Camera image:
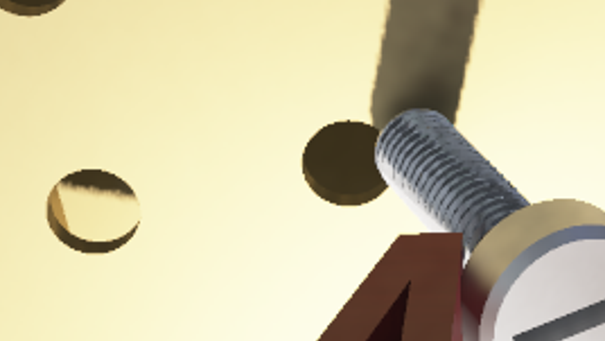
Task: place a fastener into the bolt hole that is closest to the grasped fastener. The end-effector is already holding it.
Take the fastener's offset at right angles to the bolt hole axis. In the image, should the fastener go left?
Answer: Yes
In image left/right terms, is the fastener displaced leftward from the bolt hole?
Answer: No
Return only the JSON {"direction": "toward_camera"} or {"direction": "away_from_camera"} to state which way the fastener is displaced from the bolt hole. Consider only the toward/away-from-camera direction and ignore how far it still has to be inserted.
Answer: {"direction": "toward_camera"}
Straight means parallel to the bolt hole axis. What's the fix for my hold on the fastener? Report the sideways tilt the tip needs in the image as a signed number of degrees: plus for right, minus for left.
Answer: 20°
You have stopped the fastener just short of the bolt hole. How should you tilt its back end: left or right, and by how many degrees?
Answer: Left, 20°
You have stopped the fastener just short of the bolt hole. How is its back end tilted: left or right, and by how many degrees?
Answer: Right, 20°
